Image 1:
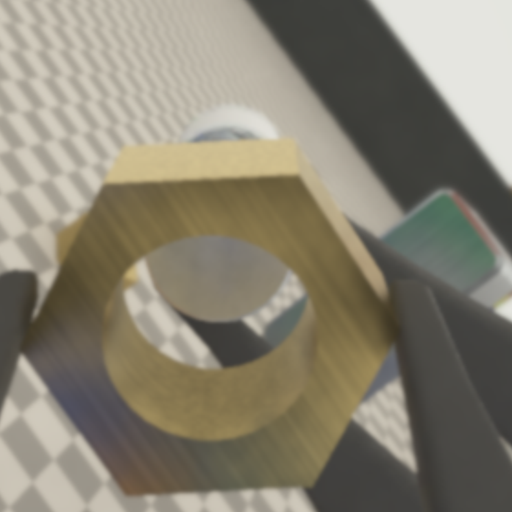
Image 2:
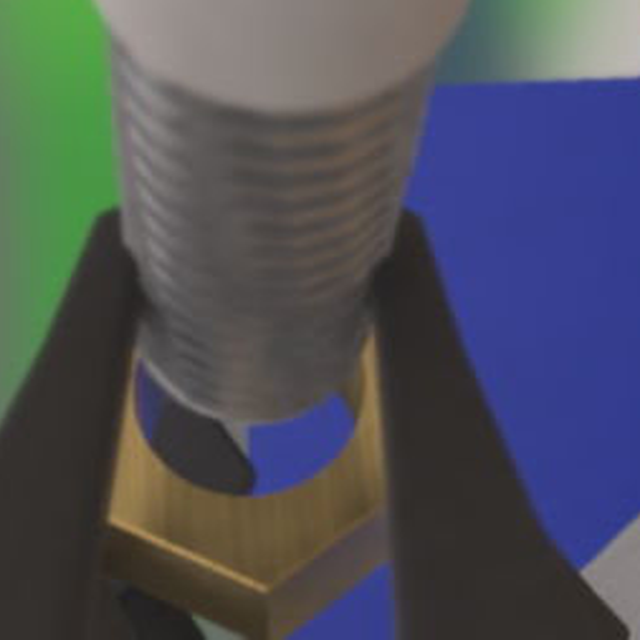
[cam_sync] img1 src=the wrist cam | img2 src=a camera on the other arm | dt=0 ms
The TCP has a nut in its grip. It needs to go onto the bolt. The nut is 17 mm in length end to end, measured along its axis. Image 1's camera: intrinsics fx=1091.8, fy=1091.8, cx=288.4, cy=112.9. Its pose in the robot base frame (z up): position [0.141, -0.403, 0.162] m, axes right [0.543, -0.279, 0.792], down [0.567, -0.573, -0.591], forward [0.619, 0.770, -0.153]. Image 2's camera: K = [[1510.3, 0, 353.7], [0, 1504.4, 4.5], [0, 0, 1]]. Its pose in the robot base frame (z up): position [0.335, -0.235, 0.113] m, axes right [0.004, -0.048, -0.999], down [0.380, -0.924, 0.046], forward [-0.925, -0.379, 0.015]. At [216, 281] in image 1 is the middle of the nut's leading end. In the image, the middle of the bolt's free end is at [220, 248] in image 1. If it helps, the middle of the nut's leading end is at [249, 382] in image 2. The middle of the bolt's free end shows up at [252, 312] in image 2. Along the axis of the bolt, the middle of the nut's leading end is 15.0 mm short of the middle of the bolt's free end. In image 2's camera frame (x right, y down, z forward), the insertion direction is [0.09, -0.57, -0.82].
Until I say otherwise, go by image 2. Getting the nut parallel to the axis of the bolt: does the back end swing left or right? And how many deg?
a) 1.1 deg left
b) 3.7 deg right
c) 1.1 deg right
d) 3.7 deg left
d
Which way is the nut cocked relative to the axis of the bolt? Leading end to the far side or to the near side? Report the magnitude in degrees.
3.3 deg to the far side
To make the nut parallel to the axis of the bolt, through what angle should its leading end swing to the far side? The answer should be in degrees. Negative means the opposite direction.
-3.3
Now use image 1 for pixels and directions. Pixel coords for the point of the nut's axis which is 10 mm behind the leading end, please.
[213, 313]
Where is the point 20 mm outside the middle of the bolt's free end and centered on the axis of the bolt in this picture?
[215, 290]
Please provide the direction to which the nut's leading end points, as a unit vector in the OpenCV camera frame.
[-0.03, -0.18, 0.98]
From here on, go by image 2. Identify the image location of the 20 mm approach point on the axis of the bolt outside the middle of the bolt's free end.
[245, 399]
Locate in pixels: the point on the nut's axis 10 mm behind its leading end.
[252, 426]
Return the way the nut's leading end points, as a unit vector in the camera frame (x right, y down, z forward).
[0.02, -0.62, -0.78]
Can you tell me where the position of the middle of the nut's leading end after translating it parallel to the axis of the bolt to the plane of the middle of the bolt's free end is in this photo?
[254, 315]
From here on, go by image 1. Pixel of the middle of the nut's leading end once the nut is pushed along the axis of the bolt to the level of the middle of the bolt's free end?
[219, 251]
